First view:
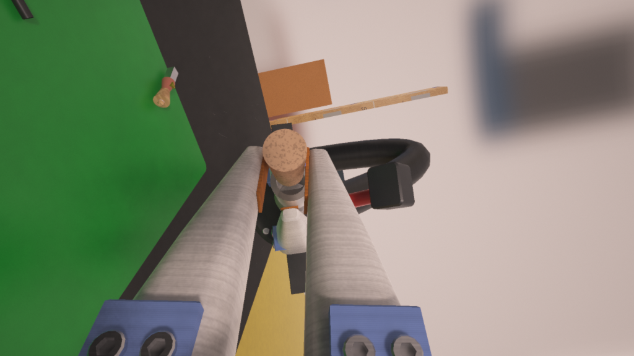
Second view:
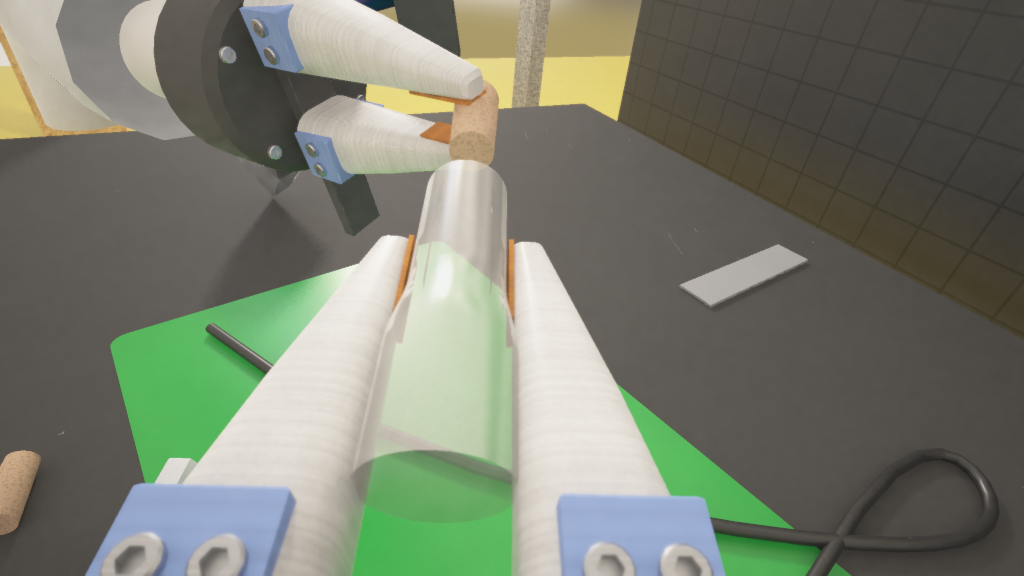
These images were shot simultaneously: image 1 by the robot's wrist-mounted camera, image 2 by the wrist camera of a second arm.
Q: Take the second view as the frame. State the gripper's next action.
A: It's lined up and straight, so push it straight in.
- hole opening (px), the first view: [290, 180]
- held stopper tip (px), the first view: [288, 171]
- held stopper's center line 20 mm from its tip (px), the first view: [286, 159]
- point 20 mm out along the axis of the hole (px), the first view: [289, 171]
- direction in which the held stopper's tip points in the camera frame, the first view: [-0.05, 0.19, 0.98]
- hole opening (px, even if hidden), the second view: [467, 195]
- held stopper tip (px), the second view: [471, 152]
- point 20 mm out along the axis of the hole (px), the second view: [471, 151]
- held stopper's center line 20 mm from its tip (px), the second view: [475, 116]
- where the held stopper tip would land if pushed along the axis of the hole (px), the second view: [466, 195]
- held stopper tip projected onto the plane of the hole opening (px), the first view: [290, 180]
